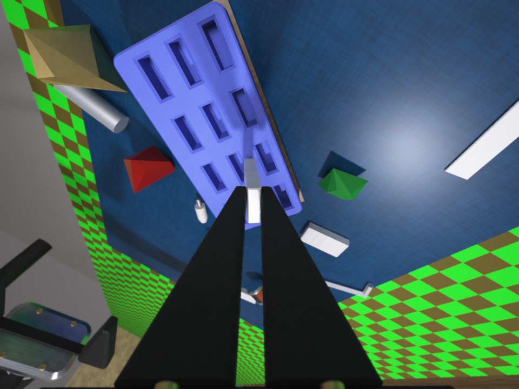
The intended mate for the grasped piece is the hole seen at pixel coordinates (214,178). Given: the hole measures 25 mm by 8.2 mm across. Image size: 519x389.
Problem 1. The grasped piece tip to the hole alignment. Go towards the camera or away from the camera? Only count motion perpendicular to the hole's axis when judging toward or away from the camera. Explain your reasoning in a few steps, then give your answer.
Tip at [249, 173], hole at [214, 178]
Gap along the axis ≈ 11.7 mm
Pushed straight in, it lands at [249, 166]
Its miss has a component of 18.3 px towards the camera
Scale that way ≈ 1.12 px/mm
Offset = 18.3 / 1.12 = 16.3 mm
Answer: away
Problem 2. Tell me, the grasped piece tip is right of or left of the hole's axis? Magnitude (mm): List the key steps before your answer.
Tip at [249, 173], hole at [214, 178]
Gap along the axis ≈ 11.7 mm
Pushed straight in, it lands at [249, 166]
Its miss has a component of 32.3 px right
Scale that way ≈ 1.28 px/mm
Offset = 32.3 / 1.28 = 25.2 mm
Answer: right, 25.2 mm
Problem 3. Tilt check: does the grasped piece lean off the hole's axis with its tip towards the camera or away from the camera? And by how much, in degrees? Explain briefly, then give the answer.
Tip at [249, 173]
30 mm back along its center line: [252, 194]
If it were straight, that would be at [247, 196]
The difference has a component of 2.5 px towards the camera
At about 1.33 px/mm, that's 2.5 / 1.33 = 1.9 mm
Its back end leans asin(1.9 / 30) = 4° that way, so its tip points away from the camera
Answer: away, 4 degrees
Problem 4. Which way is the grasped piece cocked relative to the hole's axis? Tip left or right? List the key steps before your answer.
Tip at [249, 173]
30 mm back along its center line: [252, 194]
If it were straight, that would be at [247, 196]
The difference has a component of 3.9 px right
At about 1.59 px/mm, that's 3.9 / 1.59 = 2.5 mm
Its back end leans asin(2.5 / 30) = 5° that way, so its tip points left
Answer: left
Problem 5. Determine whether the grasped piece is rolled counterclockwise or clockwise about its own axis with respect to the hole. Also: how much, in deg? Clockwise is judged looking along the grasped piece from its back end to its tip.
clockwise, 24 degrees
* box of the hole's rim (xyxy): [202, 163, 226, 192]
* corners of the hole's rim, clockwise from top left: [202, 167], [211, 163], [226, 188], [217, 192]
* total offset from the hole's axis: 30.1 mm
